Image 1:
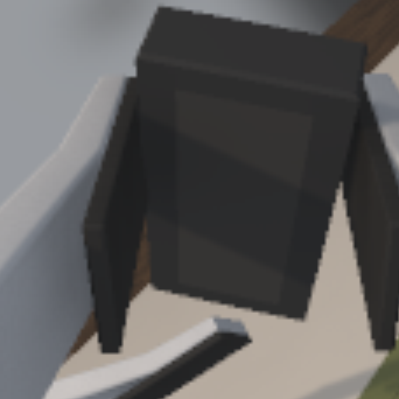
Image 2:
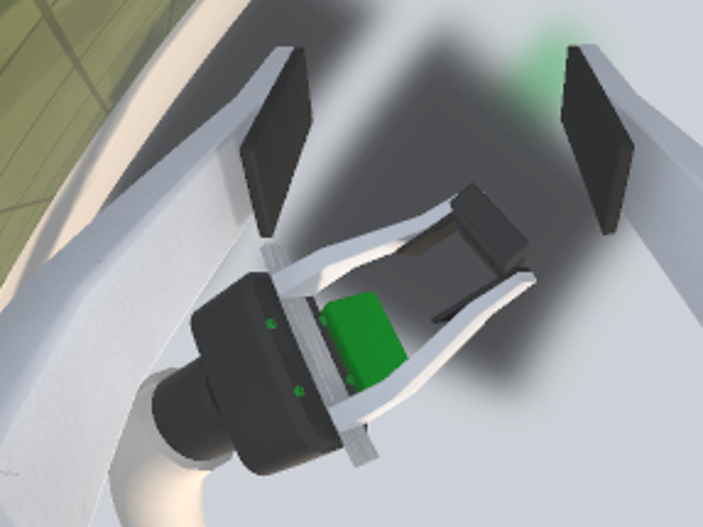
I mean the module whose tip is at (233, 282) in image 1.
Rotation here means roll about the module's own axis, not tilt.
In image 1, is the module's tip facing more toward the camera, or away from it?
away
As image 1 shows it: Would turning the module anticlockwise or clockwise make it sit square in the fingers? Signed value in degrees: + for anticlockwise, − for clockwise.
12
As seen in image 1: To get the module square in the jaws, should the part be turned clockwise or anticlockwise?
anticlockwise
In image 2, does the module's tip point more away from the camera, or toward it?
toward
